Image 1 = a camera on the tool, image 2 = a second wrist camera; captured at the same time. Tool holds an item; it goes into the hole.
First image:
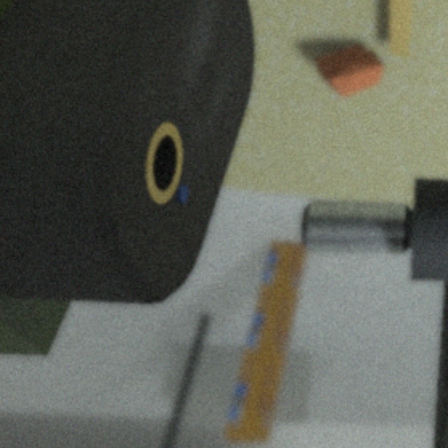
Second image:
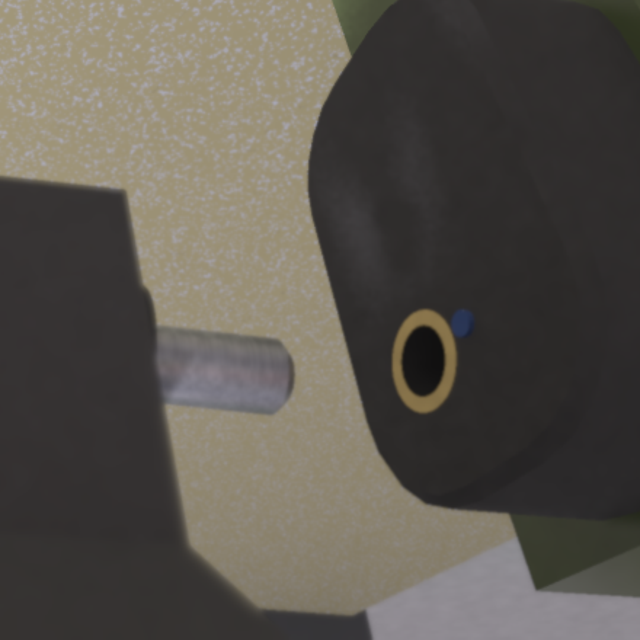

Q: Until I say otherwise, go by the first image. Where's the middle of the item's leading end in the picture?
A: x=303, y=225
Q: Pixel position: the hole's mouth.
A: x=165, y=163
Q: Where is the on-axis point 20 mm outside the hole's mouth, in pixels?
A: x=368, y=179
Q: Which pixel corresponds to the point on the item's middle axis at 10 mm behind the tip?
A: x=402, y=228
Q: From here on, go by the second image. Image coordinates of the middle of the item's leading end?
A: x=282, y=377
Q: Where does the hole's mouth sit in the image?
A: x=423, y=360
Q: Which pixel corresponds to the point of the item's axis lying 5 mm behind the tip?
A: x=215, y=370
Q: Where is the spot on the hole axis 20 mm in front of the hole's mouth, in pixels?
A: x=179, y=337
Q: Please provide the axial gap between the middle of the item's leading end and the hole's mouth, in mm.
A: 13.9
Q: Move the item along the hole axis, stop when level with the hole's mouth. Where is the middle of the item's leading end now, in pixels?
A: x=461, y=393
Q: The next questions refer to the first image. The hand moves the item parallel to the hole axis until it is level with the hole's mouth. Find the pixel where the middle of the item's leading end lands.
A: x=159, y=215
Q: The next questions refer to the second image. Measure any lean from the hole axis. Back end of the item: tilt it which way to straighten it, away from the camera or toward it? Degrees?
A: Toward the camera, 2°
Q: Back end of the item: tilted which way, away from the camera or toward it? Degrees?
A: Away from the camera, 2°
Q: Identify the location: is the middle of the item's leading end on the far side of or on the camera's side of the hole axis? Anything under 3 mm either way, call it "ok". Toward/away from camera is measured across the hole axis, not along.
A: camera's side
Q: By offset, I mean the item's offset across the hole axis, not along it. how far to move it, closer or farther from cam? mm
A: farther, 4.8 mm
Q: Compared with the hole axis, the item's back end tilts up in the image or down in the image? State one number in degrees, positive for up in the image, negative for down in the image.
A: 1
